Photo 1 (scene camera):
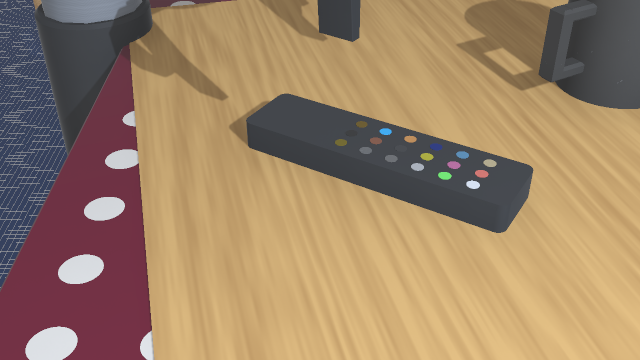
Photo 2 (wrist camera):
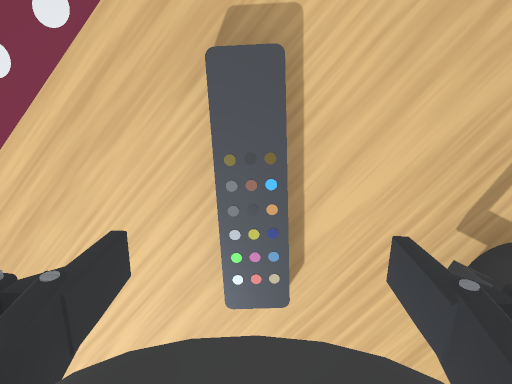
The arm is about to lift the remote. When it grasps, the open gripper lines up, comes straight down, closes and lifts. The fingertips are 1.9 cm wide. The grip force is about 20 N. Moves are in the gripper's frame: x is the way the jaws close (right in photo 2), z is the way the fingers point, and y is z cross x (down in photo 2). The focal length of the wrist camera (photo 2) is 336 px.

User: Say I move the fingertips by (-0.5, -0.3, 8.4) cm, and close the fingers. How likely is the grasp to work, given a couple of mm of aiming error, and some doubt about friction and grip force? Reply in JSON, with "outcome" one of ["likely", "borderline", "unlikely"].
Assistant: {"outcome": "borderline"}

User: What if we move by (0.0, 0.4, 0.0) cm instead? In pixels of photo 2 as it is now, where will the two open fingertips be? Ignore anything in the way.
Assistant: (129, 263) and (387, 269)

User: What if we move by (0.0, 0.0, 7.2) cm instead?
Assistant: (175, 197) and (343, 200)

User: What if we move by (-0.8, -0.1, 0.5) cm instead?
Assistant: (112, 246) and (362, 251)

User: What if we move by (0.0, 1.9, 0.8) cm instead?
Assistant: (140, 285) and (376, 290)

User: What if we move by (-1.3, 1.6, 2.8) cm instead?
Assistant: (126, 255) and (334, 260)

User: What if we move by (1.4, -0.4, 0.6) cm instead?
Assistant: (171, 238) and (422, 243)

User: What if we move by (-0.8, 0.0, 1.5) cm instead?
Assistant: (124, 237) and (357, 242)

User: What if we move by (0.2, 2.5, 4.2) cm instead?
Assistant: (168, 260) and (356, 264)
